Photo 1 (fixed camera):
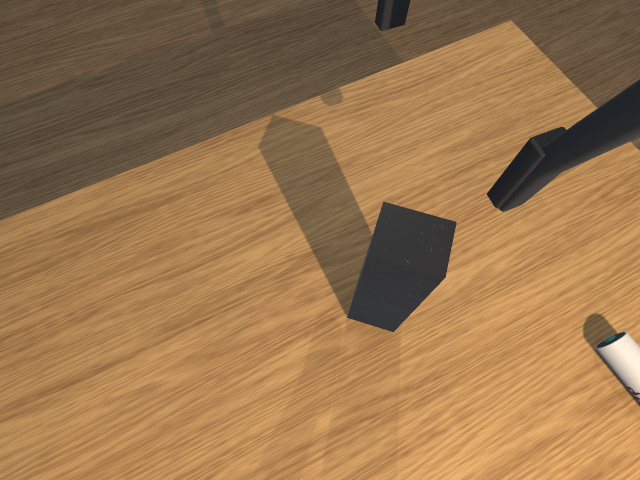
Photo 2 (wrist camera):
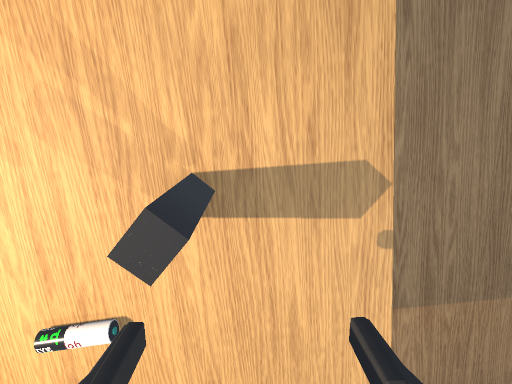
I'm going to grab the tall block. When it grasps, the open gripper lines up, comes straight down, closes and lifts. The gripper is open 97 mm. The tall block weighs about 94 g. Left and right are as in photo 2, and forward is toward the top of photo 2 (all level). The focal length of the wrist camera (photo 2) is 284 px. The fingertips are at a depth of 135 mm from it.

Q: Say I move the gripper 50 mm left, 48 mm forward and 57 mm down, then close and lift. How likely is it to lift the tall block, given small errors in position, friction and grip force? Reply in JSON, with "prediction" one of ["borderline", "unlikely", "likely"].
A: {"prediction": "borderline"}

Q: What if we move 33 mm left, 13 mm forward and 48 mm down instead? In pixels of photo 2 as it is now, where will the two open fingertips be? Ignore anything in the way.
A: (117, 263) and (272, 260)

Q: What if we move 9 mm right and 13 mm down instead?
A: (171, 316) and (357, 312)
